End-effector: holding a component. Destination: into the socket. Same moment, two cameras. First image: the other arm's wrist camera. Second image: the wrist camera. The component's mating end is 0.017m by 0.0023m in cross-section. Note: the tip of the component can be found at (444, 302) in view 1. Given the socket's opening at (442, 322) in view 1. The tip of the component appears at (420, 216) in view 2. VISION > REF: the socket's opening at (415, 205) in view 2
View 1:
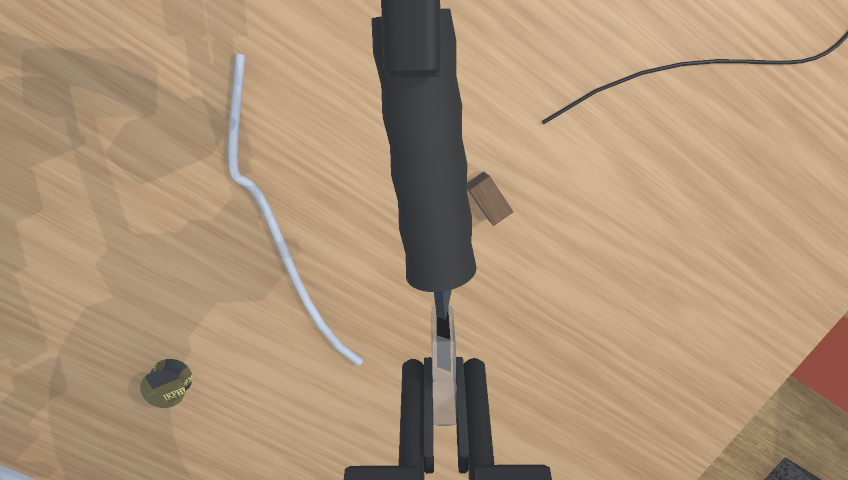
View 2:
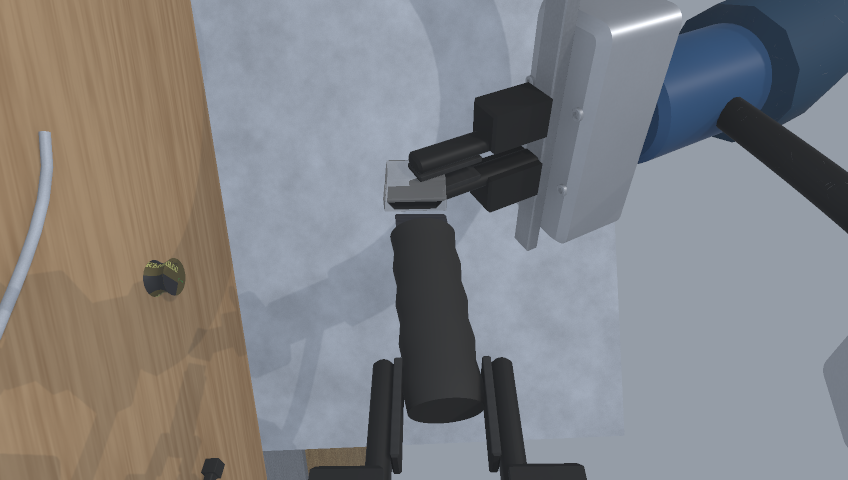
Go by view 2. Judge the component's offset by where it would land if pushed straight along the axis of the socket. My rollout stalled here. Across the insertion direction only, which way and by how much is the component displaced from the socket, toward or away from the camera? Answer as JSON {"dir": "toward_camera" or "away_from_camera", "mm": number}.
{"dir": "toward_camera", "mm": 0.6}
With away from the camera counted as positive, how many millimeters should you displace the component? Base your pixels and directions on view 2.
0.6 mm
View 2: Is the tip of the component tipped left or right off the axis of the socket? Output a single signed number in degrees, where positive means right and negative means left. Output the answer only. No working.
-6
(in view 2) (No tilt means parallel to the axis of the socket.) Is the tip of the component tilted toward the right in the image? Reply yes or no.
no
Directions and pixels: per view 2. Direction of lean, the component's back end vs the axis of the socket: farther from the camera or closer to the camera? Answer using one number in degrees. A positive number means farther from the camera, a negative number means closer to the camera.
5
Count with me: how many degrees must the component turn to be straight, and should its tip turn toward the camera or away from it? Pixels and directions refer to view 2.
5 degrees, away from the camera.
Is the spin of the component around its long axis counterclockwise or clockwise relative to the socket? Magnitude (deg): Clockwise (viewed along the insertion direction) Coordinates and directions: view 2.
8 deg clockwise
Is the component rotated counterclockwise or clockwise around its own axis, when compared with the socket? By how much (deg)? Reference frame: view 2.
8 deg clockwise
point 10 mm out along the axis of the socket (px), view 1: (442, 285)
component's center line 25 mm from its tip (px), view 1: (433, 207)
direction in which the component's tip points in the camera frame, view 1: [0.12, 0.92, 0.38]
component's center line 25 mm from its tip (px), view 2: (428, 277)
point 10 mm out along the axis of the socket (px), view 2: (414, 225)
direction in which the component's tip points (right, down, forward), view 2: [-0.10, -0.75, 0.65]
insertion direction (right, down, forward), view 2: [0.00, -0.69, 0.72]
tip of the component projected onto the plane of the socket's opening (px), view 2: (420, 204)
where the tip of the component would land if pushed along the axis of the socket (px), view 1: (445, 325)
